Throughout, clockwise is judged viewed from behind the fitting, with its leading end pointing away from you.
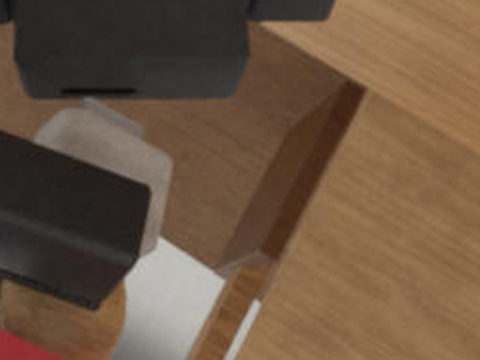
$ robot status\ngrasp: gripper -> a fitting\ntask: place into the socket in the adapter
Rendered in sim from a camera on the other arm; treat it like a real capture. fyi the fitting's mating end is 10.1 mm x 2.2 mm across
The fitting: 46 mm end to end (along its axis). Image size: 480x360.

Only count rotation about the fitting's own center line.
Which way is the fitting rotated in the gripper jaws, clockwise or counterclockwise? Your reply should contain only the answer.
Clockwise
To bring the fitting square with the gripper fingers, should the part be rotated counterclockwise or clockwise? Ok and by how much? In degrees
Counterclockwise, 13.9°
